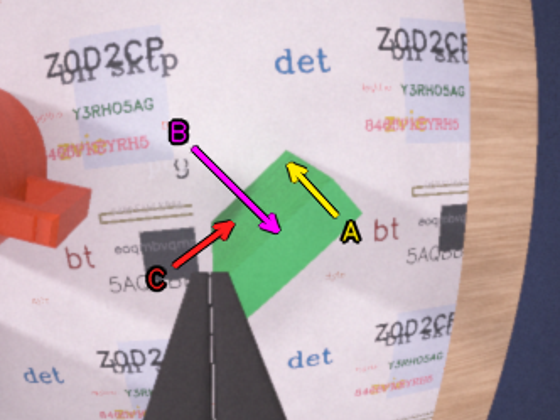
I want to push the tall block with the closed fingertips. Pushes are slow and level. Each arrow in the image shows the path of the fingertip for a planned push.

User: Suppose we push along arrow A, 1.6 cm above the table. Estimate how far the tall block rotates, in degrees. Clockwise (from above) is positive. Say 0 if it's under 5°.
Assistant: -17
